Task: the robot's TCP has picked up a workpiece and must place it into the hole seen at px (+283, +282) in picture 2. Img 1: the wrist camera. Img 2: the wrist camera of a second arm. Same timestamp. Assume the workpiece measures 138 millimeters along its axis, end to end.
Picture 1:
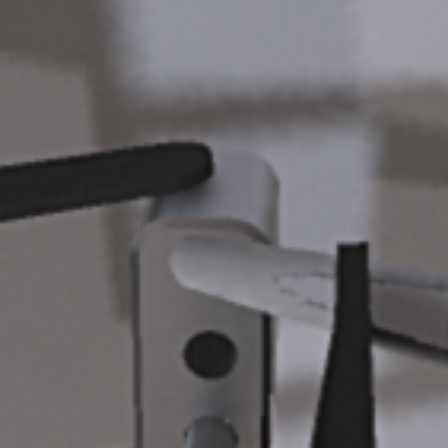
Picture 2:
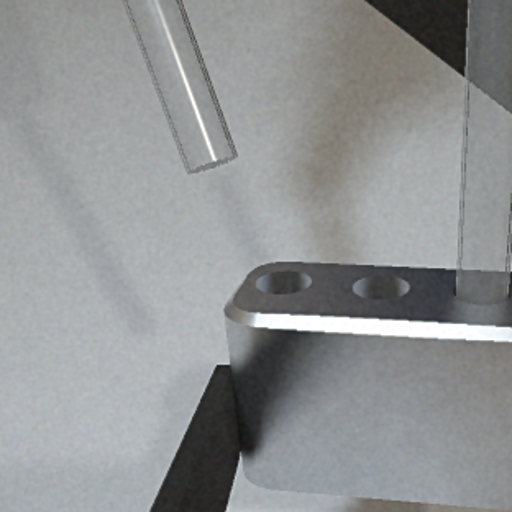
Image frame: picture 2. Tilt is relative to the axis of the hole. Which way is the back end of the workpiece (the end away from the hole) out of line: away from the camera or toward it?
Away from the camera

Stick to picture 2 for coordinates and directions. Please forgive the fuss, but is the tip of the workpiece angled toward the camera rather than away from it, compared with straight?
Yes
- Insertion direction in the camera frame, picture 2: [0.02, 0.85, 0.53]
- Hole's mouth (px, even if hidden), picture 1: (210, 267)
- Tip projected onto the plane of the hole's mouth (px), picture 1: (207, 212)
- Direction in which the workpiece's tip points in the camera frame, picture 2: [0.32, 0.93, 0.20]
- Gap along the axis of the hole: 22.8 mm
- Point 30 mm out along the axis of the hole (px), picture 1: (197, 337)
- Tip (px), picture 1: (197, 261)

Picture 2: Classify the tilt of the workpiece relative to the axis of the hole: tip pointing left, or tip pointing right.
Right

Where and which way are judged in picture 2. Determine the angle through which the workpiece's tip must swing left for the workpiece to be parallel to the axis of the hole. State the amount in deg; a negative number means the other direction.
+15
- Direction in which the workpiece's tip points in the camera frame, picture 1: [-0.32, -0.05, 0.95]
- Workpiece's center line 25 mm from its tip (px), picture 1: (228, 268)
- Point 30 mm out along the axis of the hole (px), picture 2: (271, 124)
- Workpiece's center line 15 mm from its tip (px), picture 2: (182, 82)
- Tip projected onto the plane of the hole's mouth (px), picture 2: (226, 280)

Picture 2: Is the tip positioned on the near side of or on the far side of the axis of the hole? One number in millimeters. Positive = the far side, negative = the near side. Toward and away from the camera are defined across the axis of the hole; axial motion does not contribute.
+2.9

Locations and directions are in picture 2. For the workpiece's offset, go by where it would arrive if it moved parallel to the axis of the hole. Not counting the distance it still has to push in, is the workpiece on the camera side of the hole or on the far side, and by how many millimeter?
On the far side, 2.9 mm.
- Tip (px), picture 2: (212, 165)

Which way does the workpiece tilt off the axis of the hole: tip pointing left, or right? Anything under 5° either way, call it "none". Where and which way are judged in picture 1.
Left

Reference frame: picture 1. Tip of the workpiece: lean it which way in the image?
Right
